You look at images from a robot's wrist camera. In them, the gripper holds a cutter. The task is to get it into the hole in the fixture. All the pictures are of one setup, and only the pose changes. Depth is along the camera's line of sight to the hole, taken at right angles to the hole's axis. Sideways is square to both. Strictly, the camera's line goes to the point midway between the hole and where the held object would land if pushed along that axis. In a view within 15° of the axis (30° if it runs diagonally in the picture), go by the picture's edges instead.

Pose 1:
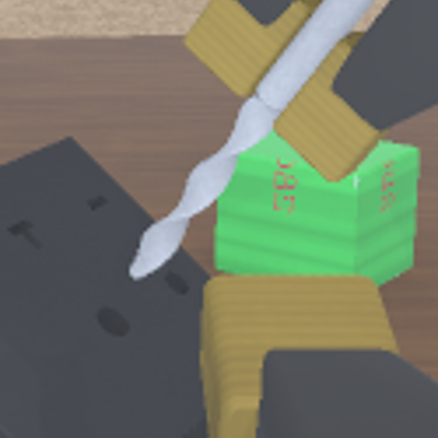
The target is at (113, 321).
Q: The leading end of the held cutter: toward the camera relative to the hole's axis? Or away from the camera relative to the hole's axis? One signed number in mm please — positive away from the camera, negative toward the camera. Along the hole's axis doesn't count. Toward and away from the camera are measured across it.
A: 0.7

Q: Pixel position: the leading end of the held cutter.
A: (138, 269)

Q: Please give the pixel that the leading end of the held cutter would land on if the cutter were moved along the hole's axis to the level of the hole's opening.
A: (105, 311)

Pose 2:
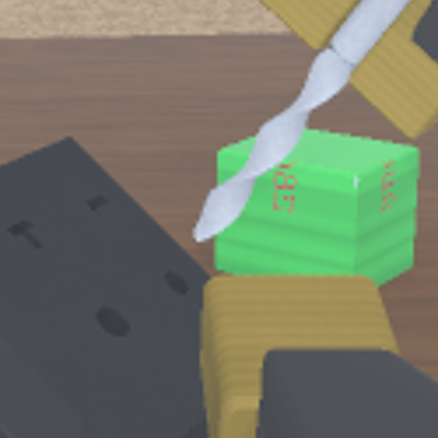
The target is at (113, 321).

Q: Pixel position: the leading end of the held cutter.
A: (201, 232)

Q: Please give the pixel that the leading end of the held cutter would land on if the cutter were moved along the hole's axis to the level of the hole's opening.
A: (124, 329)

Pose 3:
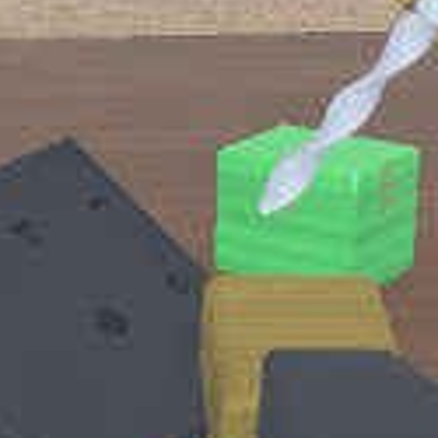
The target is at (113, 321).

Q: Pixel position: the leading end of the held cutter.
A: (266, 206)

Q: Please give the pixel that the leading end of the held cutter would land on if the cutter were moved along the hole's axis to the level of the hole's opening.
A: (153, 342)

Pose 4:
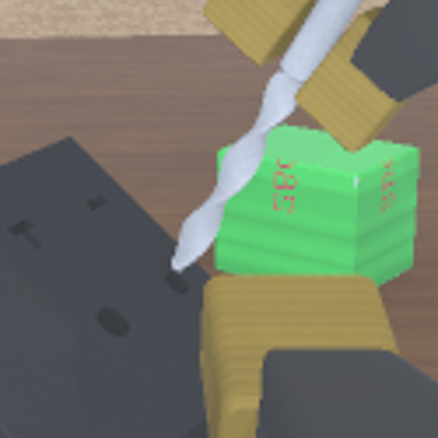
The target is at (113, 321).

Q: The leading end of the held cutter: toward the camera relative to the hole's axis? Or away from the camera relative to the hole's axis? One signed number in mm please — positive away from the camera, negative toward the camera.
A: 8.1

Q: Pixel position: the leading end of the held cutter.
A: (179, 263)

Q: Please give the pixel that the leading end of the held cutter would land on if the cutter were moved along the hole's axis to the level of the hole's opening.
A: (145, 304)

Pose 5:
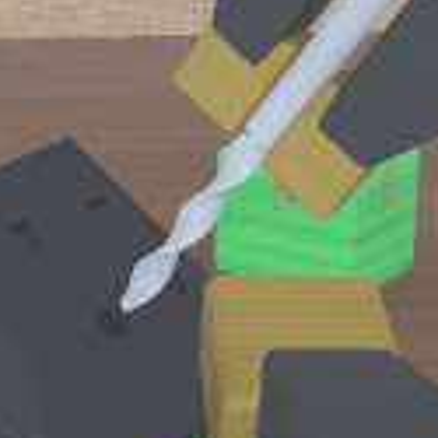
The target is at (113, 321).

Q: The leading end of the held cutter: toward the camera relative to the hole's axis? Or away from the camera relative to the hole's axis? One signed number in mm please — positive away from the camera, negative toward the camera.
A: 0.0

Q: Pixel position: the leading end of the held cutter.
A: (129, 301)

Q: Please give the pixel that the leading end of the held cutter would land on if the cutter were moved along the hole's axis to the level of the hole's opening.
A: (113, 321)

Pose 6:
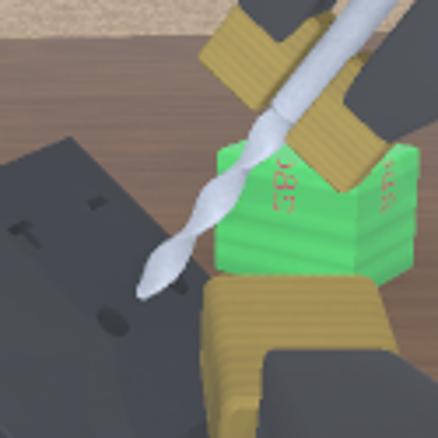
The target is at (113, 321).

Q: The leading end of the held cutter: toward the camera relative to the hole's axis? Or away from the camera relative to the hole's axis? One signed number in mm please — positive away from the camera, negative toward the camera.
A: 3.4

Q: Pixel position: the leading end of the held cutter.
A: (142, 292)

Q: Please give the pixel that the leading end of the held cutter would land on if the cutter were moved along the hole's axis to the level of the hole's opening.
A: (125, 313)
